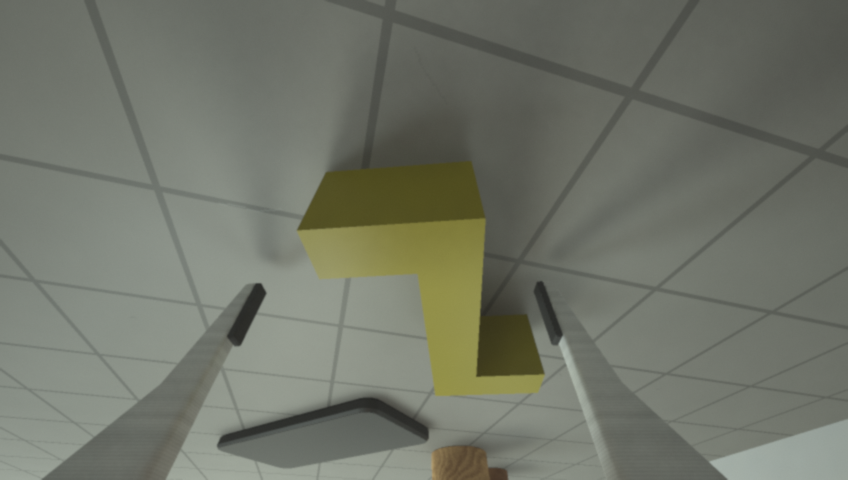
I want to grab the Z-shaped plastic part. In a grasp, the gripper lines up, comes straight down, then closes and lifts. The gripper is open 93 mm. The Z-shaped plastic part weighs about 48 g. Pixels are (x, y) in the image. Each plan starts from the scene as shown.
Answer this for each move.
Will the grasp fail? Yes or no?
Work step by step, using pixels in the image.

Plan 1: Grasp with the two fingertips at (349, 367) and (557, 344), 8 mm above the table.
Way in: clear.
The fingers overlap it by 17 mm from their tips.
They meet a corner or a slope.
That's too steep for friction to hold.
Answer: Yes

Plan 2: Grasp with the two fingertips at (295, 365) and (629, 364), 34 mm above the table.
Way in: clear.
Between the pads: nothing. They close 9 mm short of it.
Answer: Yes

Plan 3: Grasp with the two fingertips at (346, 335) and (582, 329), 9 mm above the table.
Way in: clear.
The fingers overlap it by 17 mm from their tips.
Width at the pads: 16 mm
Once gripped, the pads press on it head-on.
Weight: about 48 g
Center of mass: (449, 301), 31 mm horizontally from the middle of where it's gripped
The pads can hold that.
Answer: No

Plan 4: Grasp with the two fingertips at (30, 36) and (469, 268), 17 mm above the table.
Way in: a finger hits the Z-shaped plastic part at (480, 291).
Answer: Yes

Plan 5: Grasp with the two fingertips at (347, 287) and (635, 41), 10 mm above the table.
Way in: clear.
The fingers overlap it by 15 mm from their tips.
Width at the pads: 24 mm
Once gripped, the pads press on it about 20° from head-on.
Weight: about 48 g
Center of mass: (449, 301), 34 mm horizontally from the middle of where it's gripped
The pads can hold that.
Answer: No

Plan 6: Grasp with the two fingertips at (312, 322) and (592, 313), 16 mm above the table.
Way in: clear.
The fingers overlap it by 9 mm from their tips.
Width at the pads: 15 mm
Once gripped, the pads press on it head-on.
Weight: about 48 g
Center of mass: (449, 301), 5 mm horizontally from the middle of where it's gripped
The pads can hold that.
Answer: No
